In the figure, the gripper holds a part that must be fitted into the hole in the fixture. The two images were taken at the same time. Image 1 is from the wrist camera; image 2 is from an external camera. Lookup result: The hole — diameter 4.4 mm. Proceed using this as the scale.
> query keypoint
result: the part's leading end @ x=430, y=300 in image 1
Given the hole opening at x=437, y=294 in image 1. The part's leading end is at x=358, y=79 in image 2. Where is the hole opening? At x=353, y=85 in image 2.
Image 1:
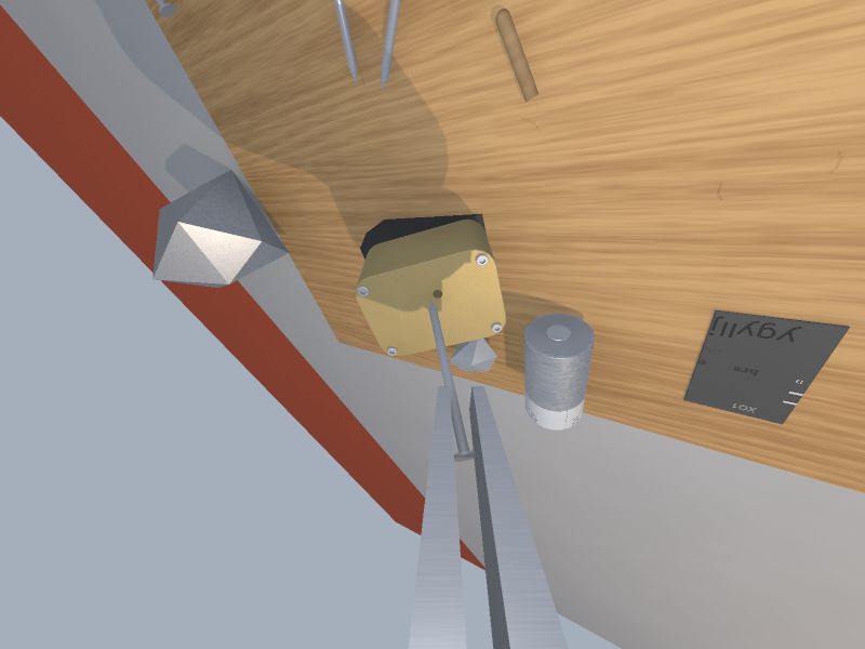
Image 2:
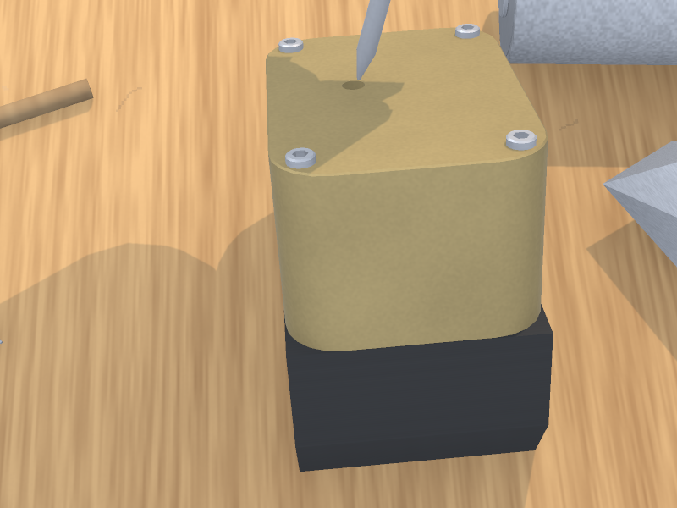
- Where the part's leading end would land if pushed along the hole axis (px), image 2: x=358, y=91
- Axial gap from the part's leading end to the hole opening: 2.4 mm
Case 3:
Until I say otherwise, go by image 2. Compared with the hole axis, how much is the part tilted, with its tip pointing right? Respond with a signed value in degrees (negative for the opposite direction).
-18
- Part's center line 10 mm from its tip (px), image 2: x=372, y=29
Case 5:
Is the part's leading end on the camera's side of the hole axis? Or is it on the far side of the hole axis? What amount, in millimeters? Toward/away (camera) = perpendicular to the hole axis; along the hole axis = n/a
Camera's side, 3.5 mm
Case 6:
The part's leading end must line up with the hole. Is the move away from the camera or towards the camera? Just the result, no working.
Away
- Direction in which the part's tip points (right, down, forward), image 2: [-0.25, 0.88, 0.41]
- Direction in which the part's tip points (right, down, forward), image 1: [-0.16, -0.80, 0.58]
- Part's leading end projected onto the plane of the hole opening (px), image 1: x=430, y=297
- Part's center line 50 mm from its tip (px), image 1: x=453, y=402
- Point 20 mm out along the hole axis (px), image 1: x=438, y=320
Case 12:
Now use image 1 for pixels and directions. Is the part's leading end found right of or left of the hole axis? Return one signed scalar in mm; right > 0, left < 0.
-3.2
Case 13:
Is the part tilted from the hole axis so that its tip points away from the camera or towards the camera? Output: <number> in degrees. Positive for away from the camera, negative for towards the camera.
-17
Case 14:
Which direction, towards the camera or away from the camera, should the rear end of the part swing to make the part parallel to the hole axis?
Towards
